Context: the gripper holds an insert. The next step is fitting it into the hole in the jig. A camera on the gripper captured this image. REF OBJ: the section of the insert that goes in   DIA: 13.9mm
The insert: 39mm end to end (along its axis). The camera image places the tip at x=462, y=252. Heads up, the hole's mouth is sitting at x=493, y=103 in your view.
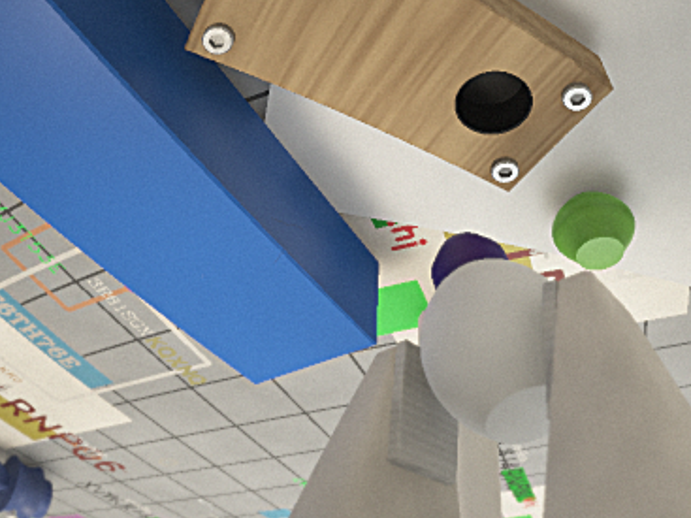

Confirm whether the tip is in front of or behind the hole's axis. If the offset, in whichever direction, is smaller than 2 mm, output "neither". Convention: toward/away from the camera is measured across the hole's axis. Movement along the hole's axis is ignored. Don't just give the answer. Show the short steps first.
Tip at x=462, y=252, hole at x=493, y=103
Gap along the axis ≈ 26.7 mm
Pushed straight in, it lands at x=456, y=162
Its miss has a component of 53.8 px away from the viewer
Scale that way ≈ 3.86 px/mm
Offset = 53.8 / 3.86 = 13.9 mm
So: Behind

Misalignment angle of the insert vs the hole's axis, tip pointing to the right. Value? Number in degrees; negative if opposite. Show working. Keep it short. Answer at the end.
Tip at x=462, y=252
30 mm back along its center line: x=511, y=371
If it were straight, that would be at x=474, y=394
The difference has a component of 39.7 px to the right
At about 6.54 px/mm, that's 39.7 / 6.54 = 6.1 mm
Its rear end leans asin(6.1 / 30) = 12° that way, so its tip points to the left
So: -12

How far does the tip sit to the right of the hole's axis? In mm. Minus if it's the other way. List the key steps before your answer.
Tip at x=462, y=252, hole at x=493, y=103
Gap along the axis ≈ 26.7 mm
Pushed straight in, it lands at x=456, y=162
Its miss has a component of 43.9 px to the left
Scale that way ≈ 4.91 px/mm
Offset = 43.9 / 4.91 = 8.9 mm
So: -8.9

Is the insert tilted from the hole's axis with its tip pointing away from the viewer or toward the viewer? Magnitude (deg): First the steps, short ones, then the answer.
If it were straight, the insert would be seen about 47° from end-on
It's seen about 40° from end-on
Its rear end leans 47 - 40 = 7° toward the viewer, so its tip points away from the viewer
So: 7° away
